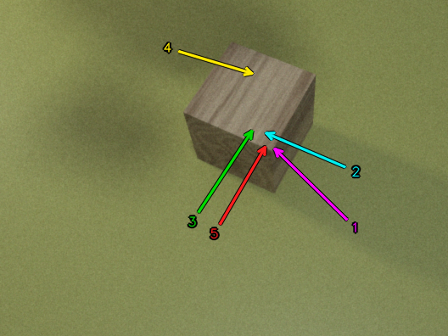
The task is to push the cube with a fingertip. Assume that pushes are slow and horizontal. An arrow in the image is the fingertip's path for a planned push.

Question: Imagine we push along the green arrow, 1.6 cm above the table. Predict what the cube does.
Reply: It slides along with almost no turn.
